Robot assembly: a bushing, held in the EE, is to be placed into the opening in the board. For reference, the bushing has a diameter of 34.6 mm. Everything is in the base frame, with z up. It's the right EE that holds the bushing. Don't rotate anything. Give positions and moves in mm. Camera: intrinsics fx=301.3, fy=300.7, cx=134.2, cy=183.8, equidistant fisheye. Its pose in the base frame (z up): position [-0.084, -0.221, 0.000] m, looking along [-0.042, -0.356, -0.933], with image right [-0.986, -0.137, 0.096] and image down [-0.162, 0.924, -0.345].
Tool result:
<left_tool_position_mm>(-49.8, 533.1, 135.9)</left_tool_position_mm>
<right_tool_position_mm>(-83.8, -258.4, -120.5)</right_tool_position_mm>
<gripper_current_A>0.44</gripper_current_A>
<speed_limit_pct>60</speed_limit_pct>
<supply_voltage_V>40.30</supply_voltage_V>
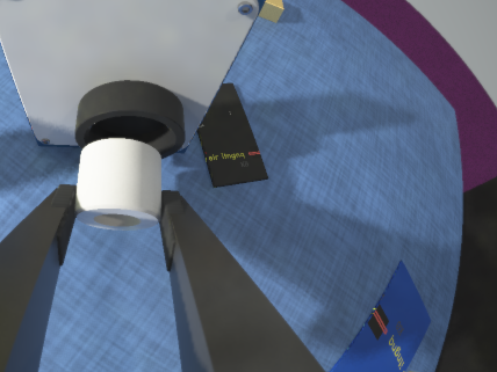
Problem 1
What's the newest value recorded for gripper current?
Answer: 0.44 A
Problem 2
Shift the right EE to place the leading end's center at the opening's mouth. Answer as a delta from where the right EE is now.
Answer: (-2.5, -6.9, 4.6)
